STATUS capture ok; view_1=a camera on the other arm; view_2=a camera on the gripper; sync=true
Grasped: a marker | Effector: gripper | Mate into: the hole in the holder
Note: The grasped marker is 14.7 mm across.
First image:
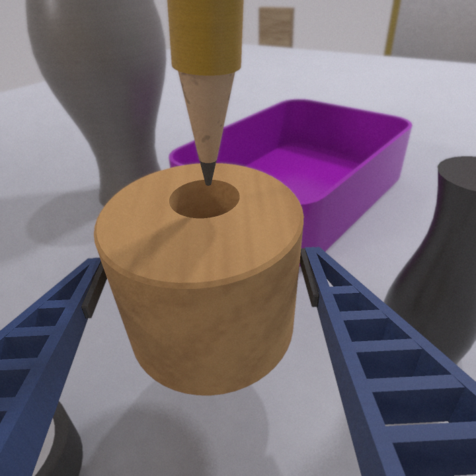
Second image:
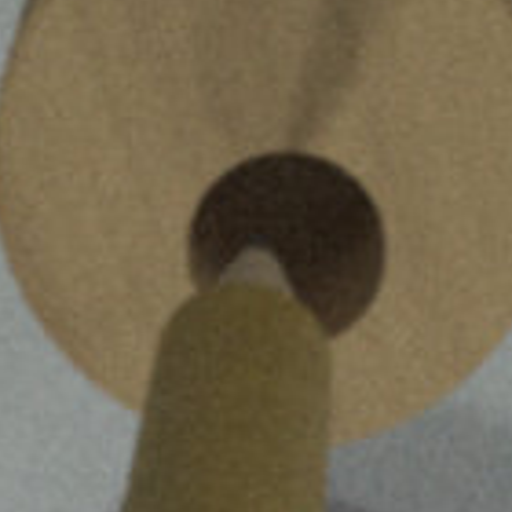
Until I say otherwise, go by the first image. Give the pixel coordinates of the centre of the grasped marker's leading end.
[208, 184]
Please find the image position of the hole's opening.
[204, 197]
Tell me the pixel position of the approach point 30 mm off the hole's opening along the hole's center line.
[192, 86]
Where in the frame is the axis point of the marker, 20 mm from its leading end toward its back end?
[207, 107]
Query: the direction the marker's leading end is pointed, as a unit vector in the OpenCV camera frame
[-0.04, 0.78, 0.63]
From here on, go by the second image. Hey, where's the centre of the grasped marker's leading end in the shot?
[260, 244]
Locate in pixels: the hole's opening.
[287, 253]
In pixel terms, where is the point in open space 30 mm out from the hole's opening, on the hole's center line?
[297, 370]
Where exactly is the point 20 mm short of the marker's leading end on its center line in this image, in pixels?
[249, 326]
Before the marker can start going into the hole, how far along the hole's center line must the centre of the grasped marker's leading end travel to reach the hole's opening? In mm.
6.4 mm
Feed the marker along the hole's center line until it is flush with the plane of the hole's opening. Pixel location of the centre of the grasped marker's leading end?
[258, 222]
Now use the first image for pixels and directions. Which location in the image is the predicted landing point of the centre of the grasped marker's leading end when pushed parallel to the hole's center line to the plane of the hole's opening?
[210, 204]
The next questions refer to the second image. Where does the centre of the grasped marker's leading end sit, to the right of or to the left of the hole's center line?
Left
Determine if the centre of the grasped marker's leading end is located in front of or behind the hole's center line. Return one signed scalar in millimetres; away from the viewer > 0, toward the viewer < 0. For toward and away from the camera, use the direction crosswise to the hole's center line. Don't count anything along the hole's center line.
-3.2
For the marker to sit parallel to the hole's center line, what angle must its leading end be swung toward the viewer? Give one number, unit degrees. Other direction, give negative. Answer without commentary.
-1.1
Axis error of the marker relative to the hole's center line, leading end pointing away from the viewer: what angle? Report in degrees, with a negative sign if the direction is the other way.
-1.1
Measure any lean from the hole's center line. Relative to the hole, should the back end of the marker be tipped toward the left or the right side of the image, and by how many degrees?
Toward the right side, 3.8 degrees
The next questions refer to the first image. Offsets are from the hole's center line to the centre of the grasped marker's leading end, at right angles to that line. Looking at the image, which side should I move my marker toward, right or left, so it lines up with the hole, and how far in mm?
Left, 1.4 mm
